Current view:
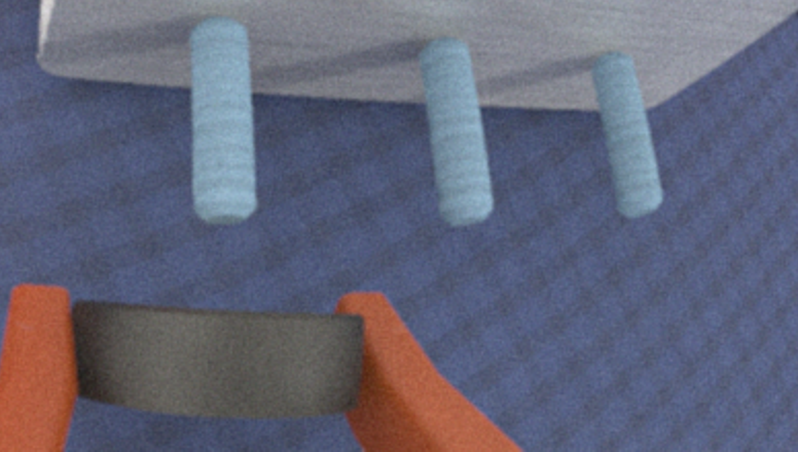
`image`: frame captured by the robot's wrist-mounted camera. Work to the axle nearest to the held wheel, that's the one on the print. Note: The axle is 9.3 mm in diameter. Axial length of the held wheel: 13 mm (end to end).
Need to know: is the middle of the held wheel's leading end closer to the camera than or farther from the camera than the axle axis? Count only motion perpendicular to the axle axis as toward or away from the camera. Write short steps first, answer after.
Leading end at [219, 309], axle at [225, 219]
Gap along the axis ≈ 13.9 mm
Pushed straight on, it lands at [218, 216]
Its miss has a component of 3.4 px closer to the camera
Scale that way ≈ 1.61 px/mm
Offset = 3.4 / 1.61 = 2.1 mm
=> closer

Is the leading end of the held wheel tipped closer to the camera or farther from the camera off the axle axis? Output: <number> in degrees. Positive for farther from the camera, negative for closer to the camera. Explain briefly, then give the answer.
If it were straight, the held wheel would be seen about 82° from end-on
It's seen about 90° from end-on
Its back end leans 90 - 82 = 8° farther from the camera, so its leading end points closer to the camera
=> -8

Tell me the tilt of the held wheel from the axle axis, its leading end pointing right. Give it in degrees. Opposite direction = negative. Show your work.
Leading end at [219, 309]
10 mm back along its center line: [212, 378]
If it were straight, that would be at [218, 378]
The difference has a component of 6.0 px left
At about 7.15 px/mm, that's 6.0 / 7.15 = 0.8 mm
Its back end leans asin(0.8 / 10) = 5° that way, so its leading end points right
=> 5
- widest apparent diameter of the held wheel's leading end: 291 px
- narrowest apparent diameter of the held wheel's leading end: 4 px
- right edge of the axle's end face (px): [245, 218]
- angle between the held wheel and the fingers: 50°
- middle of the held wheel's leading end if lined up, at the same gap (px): [225, 311]
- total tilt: 9°
